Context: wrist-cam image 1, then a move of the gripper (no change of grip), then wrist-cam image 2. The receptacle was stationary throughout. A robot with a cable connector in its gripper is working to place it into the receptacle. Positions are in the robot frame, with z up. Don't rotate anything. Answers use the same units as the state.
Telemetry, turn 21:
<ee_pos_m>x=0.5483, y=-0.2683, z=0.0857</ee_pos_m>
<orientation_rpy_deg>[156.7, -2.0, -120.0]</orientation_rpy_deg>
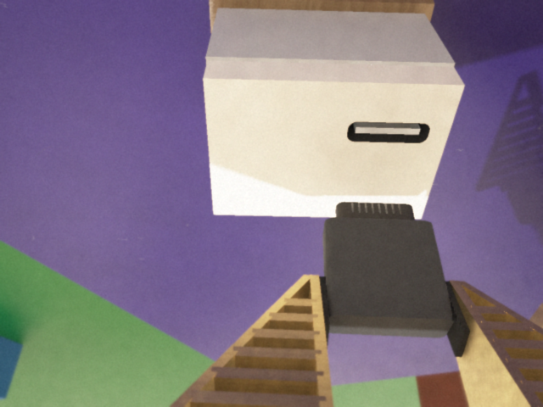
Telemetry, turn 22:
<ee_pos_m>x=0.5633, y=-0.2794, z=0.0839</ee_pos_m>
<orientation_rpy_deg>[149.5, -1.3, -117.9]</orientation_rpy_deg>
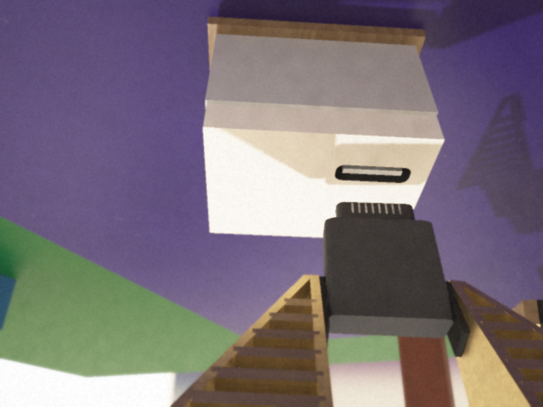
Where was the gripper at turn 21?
x=0.5483, y=-0.2683, z=0.0857

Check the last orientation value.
[149.5, -1.3, -117.9]

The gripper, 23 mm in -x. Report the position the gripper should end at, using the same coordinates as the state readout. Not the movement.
x=0.5403, y=-0.2794, z=0.0839
